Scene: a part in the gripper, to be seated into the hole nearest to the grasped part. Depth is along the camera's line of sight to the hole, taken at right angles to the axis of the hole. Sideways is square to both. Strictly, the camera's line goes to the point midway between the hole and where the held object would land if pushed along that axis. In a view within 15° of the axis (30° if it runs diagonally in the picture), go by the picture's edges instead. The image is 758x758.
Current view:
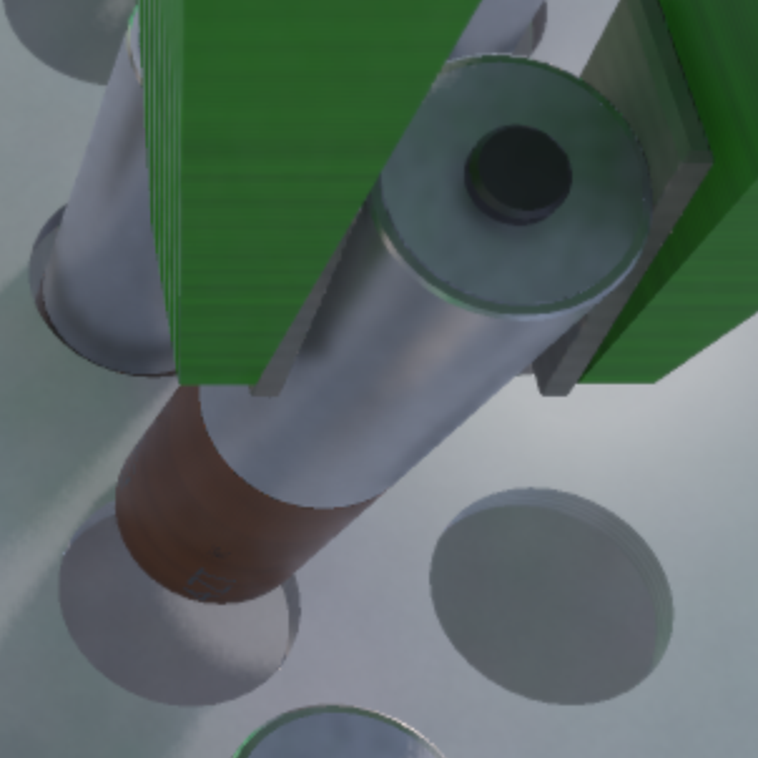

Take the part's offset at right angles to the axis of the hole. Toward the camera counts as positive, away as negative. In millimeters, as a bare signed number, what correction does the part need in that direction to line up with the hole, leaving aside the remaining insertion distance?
6

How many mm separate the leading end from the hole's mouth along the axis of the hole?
2 mm

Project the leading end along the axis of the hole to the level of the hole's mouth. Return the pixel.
(205, 524)

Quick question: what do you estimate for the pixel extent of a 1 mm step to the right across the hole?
14.3

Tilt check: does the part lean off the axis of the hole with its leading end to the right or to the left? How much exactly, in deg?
left, 6°

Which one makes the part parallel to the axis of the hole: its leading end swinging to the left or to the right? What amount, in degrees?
right, 6°

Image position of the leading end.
(213, 509)

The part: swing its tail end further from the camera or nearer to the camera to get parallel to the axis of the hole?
further

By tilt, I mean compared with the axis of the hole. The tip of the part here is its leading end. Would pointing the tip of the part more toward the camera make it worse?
No

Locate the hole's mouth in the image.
(179, 595)
